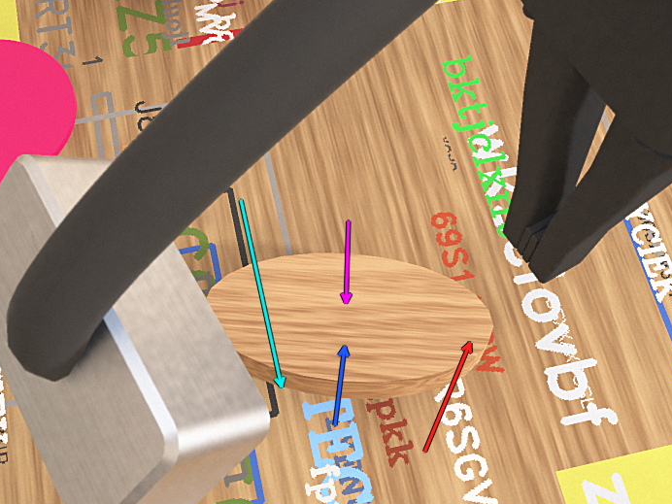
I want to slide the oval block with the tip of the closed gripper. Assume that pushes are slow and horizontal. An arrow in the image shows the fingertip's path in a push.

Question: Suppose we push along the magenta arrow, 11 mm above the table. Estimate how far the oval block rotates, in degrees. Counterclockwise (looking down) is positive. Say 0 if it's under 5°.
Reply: 0
